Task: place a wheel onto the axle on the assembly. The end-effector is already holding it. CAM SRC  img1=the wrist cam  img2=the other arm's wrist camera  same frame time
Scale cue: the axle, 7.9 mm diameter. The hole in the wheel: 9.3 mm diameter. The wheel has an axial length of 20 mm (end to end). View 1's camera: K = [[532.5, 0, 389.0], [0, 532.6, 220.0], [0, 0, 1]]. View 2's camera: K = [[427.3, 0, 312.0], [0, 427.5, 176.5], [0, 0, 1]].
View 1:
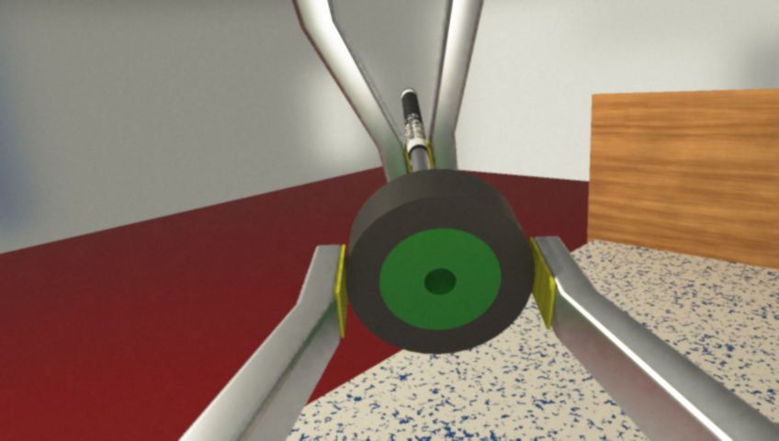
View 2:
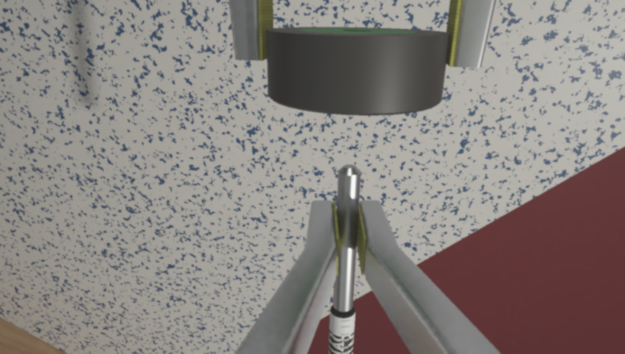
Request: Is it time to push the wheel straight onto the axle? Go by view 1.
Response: Yes. It's lined up and straight, so push it straight on.
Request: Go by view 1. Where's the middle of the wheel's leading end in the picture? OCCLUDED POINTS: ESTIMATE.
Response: (434, 246)
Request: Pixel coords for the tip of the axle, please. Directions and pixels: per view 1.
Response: (428, 213)
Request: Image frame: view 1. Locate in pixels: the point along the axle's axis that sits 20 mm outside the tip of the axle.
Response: (433, 240)
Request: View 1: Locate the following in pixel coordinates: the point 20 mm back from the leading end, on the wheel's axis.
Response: (440, 281)
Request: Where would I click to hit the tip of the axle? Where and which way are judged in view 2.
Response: (349, 166)
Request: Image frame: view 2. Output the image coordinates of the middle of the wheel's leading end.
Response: (353, 96)
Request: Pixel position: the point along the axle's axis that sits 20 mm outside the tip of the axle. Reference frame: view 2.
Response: (352, 108)
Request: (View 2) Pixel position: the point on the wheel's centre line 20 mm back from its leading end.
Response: (356, 30)
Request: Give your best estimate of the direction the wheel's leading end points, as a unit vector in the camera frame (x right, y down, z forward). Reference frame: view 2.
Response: [-0.01, 0.93, 0.37]
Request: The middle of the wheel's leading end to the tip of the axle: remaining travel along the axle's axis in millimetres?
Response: 24 mm
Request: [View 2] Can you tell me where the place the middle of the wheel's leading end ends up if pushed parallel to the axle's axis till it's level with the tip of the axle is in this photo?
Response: (349, 166)
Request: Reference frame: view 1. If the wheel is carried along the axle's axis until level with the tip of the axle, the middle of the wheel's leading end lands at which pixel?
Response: (428, 213)
